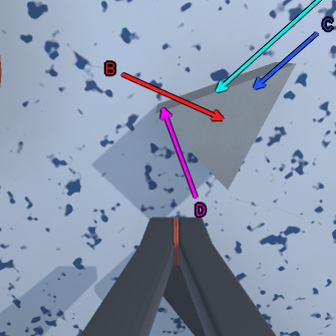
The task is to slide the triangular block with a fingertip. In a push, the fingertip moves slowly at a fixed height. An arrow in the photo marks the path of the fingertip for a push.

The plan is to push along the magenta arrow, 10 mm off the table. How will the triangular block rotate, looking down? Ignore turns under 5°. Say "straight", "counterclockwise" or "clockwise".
clockwise
